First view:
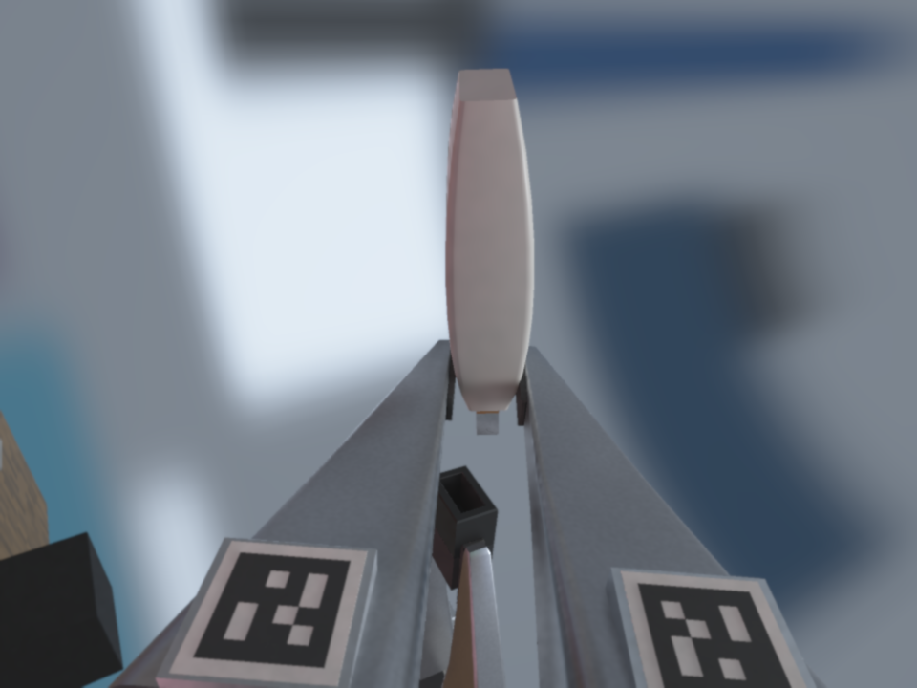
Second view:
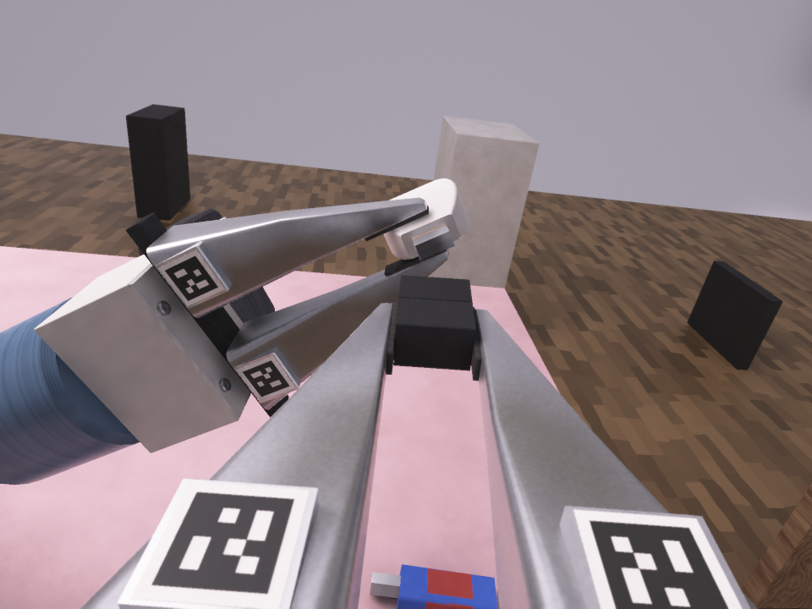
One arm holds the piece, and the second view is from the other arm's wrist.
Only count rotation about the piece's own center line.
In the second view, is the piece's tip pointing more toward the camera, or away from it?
toward
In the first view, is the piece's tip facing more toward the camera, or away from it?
away
